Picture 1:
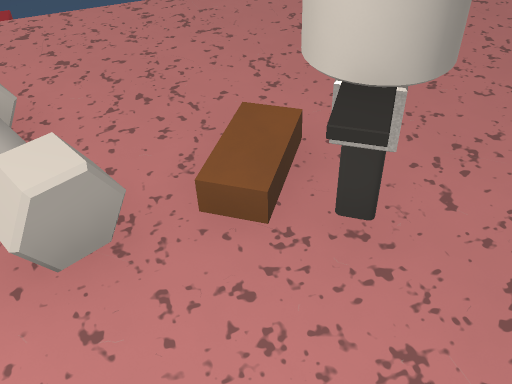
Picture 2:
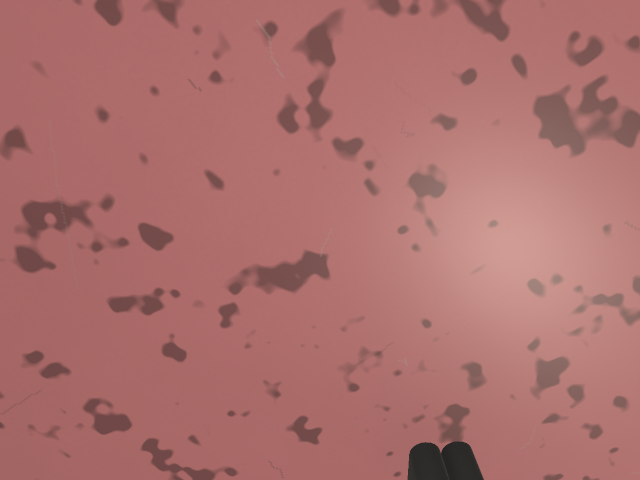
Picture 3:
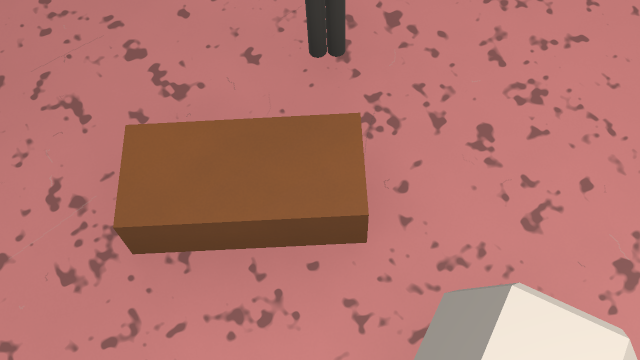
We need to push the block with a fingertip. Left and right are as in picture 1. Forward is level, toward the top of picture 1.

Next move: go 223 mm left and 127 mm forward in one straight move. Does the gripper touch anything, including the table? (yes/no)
yes
